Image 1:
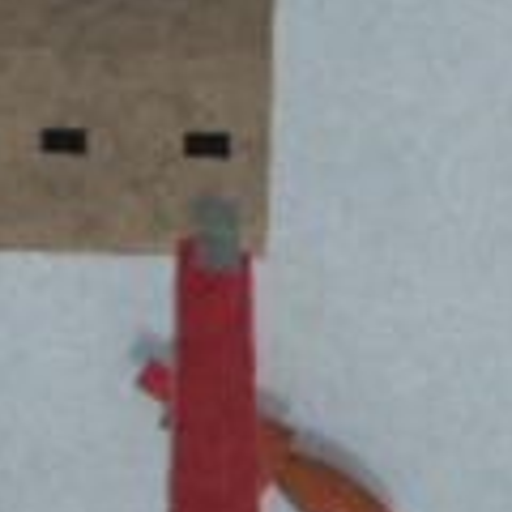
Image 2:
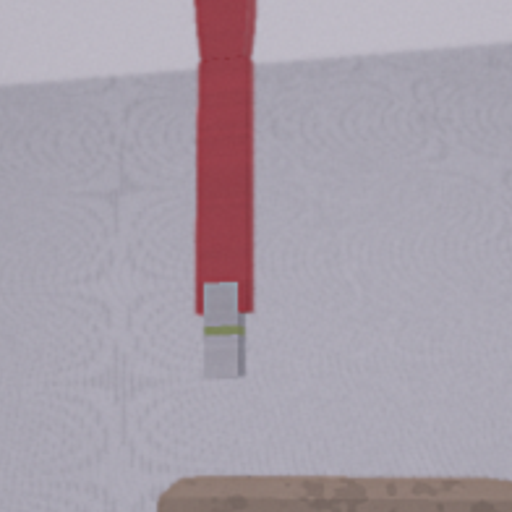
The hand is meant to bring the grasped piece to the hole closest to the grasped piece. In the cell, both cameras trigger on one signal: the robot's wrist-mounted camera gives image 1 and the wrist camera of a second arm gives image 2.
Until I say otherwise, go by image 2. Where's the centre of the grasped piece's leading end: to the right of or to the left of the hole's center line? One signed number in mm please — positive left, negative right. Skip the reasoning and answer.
1.0

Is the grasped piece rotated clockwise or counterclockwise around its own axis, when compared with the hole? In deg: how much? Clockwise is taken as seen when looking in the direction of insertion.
Hard to tell from this view: probably between 34 degrees clockwise and 3 degrees clockwise. I'd look again from closer, or from another side.

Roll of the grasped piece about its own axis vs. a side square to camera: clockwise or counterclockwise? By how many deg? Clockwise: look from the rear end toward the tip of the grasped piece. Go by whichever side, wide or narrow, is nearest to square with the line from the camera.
Can't tell exactly from this view: probably between 50 degrees clockwise and 16 degrees clockwise. I'd look again from closer, or from another side.
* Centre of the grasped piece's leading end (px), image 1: x=213, y=205
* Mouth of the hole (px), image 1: x=207, y=145
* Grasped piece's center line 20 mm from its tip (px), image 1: x=213, y=384
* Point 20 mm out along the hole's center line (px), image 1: x=195, y=311
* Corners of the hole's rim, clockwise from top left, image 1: x=183, y=131, x=230, y=132, x=230, y=159, x=183, y=158
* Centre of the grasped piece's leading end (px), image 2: x=224, y=378
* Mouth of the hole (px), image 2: x=230, y=476
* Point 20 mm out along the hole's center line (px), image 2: x=239, y=271
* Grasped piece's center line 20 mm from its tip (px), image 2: x=225, y=179
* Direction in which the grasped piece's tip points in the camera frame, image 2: [0.03, 0.96, -0.28]
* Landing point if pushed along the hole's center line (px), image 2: x=220, y=477
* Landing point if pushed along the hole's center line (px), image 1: x=217, y=134

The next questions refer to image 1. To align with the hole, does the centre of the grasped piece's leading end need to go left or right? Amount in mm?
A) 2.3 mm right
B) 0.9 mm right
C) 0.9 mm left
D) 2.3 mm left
C

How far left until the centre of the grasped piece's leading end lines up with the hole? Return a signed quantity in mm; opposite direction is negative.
0.9

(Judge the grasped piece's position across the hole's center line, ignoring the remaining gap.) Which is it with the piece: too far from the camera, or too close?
Too close to the camera, 1.2 mm.

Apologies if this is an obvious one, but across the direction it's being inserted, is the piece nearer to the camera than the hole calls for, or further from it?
nearer

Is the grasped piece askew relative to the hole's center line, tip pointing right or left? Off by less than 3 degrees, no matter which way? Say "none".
none

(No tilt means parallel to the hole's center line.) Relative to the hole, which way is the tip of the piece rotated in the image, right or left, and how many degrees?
Left, 2 degrees
